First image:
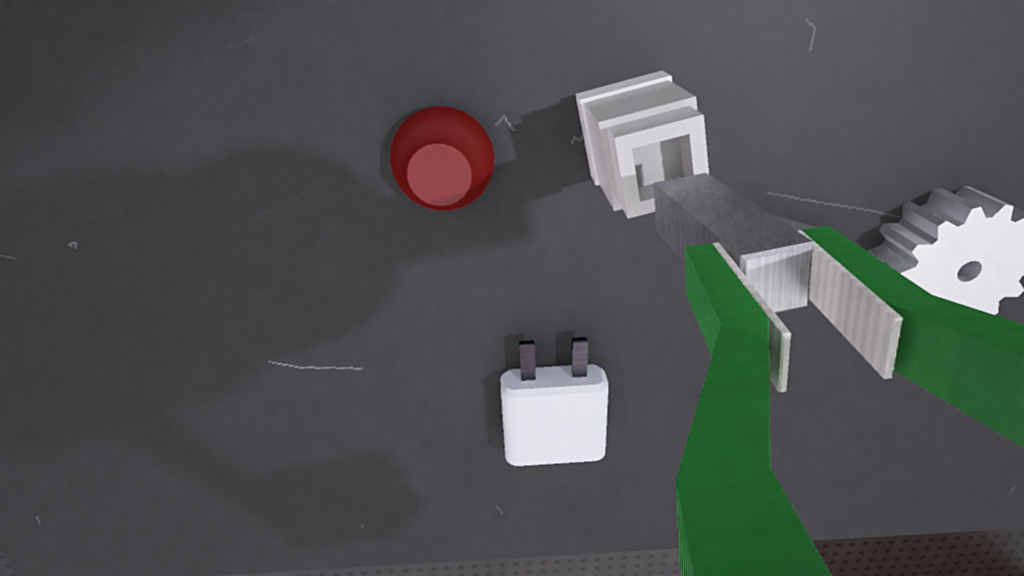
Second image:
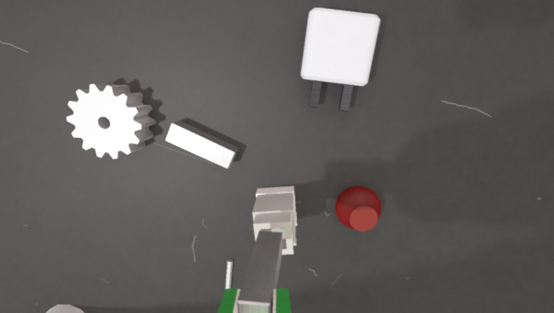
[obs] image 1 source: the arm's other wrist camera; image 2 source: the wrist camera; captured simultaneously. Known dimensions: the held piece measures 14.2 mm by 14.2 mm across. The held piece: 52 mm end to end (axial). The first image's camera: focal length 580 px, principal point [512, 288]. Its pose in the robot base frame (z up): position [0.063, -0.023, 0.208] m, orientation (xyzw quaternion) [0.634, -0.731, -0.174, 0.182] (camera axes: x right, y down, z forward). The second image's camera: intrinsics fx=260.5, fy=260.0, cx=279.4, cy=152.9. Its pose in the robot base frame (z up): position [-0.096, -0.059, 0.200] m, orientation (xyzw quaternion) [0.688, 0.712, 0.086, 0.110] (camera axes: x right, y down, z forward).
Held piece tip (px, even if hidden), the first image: [679, 201]
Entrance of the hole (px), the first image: [664, 168]
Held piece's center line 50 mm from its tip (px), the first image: [773, 280]
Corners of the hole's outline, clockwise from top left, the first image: [631, 148], [689, 133], [695, 187], [640, 201]
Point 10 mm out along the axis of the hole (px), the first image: [674, 180]
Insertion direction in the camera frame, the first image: [-0.05, -0.49, 0.87]
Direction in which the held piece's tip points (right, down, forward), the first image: [-0.11, -0.44, 0.89]
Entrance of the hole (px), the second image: [273, 239]
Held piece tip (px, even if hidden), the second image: [270, 240]
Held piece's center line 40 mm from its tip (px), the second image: [258, 294]
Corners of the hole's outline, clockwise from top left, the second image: [260, 229], [284, 227], [286, 249], [262, 250]
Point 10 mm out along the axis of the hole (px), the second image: [272, 248]
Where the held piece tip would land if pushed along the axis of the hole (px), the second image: [272, 230]
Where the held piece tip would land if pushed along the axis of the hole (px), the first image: [668, 188]

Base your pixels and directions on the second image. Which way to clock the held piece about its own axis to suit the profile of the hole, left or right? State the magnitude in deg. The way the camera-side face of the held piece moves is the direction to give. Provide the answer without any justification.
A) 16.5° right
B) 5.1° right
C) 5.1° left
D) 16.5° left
C

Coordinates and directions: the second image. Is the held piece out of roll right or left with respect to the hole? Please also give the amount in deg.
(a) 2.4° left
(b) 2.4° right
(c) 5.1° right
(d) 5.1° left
c

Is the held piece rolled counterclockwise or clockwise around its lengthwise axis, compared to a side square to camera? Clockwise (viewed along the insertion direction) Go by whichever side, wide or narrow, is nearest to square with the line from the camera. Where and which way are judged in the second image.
Counterclockwise

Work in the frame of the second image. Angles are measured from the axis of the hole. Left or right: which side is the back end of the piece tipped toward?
Left

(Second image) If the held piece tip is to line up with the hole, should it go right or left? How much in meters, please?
Right, 0.0016 m

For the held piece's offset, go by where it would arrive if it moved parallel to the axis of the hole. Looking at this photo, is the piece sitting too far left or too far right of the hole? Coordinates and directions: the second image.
It's sitting too far left.

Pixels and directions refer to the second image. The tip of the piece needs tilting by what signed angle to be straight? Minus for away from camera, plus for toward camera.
-2.7°

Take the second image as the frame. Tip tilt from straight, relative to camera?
2.7° toward the camera.

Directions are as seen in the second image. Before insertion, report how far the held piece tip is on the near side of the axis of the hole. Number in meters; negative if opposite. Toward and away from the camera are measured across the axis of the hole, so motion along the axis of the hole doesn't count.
0.0060

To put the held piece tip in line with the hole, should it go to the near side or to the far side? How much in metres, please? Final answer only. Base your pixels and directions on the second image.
Far side, 0.0060 m
